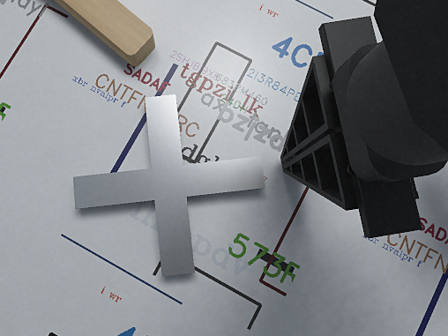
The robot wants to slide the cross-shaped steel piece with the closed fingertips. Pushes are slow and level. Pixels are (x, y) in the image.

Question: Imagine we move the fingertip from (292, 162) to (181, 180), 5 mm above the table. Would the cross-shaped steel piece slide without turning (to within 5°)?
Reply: Yes.

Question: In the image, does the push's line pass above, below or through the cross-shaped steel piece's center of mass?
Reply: Through it

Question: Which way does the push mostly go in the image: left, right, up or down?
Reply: left
